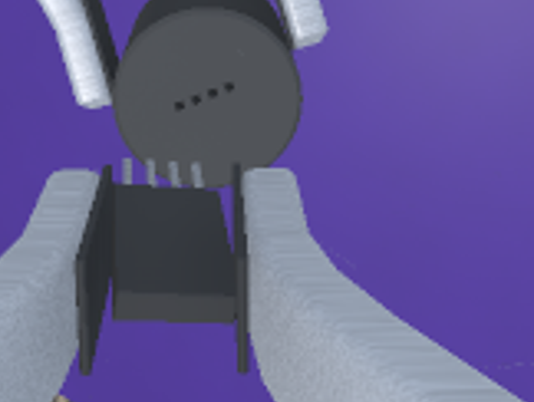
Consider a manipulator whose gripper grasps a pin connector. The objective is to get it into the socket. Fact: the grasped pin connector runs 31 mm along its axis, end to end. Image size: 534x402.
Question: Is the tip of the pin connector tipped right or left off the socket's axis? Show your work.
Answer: Tip at (161, 163)
30 mm back along its center line: (176, 306)
If it were straight, that would be at (146, 263)
The difference has a component of 32.6 px right
At about 8.35 px/mm, that's 32.6 / 8.35 = 3.9 mm
Its back end leans asin(3.9 / 30) = 7° that way, so its tip points left
So: Left
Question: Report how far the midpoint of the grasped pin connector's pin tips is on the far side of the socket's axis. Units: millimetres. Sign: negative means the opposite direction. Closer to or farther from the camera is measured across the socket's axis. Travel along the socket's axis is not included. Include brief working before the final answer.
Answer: Tip at (161, 163), socket at (204, 96)
Gap along the axis ≈ 36.7 mm
Pushed straight in, it lands at (172, 88)
Its miss has a component of 5.5 px to the near side
Scale that way ≈ 4.86 px/mm
Offset = 5.5 / 4.86 = 1.1 mm
So: -1.1
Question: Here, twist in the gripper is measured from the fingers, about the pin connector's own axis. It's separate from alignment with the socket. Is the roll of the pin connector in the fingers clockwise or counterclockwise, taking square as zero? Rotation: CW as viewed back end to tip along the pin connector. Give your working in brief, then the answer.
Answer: Across its tip, its midline runs from (123, 160) to (198, 165)
Square in the fingers, that would run from (123, 166) to (198, 160)
So it's rolled about 10° clockwise
So: Clockwise
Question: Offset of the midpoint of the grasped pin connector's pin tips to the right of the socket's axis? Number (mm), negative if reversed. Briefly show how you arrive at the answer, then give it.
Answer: Tip at (161, 163), socket at (204, 96)
Gap along the axis ≈ 36.7 mm
Pushed straight in, it lands at (172, 88)
Its miss has a component of 33.1 px left
Scale that way ≈ 5.12 px/mm
Offset = 33.1 / 5.12 = 6.5 mm
So: -6.5
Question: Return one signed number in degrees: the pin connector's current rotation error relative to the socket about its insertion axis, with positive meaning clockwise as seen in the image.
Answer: 30
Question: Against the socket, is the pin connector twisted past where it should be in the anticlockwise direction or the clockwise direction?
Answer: clockwise
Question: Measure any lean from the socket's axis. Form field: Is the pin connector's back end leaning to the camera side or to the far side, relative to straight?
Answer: The back end leans 11° to the far side.
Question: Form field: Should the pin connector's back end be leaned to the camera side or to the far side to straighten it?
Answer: The back end should be leaned 11° to the camera side.
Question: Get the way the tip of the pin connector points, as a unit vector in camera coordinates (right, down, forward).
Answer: [-0.13, -0.43, 0.89]
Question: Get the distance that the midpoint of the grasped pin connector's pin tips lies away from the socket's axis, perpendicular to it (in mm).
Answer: 6.6
